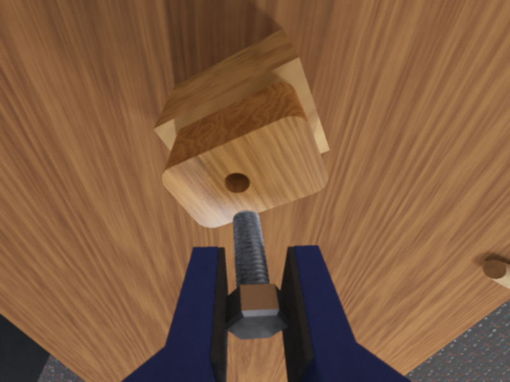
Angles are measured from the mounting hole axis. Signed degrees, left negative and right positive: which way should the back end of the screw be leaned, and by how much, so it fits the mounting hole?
-4°

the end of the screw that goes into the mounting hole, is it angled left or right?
left

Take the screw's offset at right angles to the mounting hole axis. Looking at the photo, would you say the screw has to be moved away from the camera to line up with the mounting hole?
No

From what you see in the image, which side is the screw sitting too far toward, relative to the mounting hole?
The right

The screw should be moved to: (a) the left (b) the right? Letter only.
a
